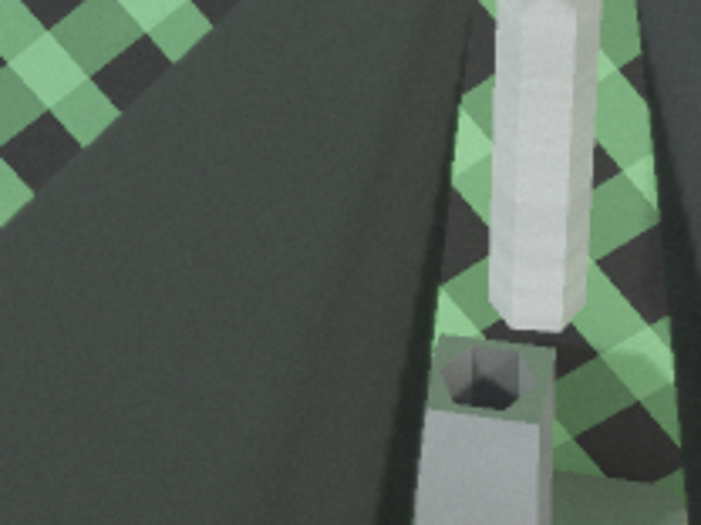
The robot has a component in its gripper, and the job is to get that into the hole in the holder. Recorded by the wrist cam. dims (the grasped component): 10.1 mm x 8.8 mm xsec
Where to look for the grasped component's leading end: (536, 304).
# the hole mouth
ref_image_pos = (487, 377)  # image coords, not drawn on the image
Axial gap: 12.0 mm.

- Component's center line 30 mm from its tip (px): (547, 43)
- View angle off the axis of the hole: 50 degrees
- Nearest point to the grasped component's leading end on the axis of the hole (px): (488, 282)
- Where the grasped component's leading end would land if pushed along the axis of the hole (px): (534, 400)
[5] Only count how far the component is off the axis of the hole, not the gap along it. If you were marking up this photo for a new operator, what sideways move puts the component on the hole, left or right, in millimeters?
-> Left, 5 mm
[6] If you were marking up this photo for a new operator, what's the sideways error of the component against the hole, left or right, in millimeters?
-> Right, 5 mm
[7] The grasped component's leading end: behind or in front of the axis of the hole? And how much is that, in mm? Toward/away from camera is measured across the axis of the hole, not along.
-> In front, 3 mm
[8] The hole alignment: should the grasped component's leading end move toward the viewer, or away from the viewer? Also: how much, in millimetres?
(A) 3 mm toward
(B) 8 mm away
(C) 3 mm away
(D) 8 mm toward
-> C
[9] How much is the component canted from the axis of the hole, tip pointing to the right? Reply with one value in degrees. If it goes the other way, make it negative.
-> -1
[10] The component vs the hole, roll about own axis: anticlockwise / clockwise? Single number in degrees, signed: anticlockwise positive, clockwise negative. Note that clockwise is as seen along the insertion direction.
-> 8
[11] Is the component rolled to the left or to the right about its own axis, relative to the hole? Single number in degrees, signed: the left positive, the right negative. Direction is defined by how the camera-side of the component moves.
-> -8
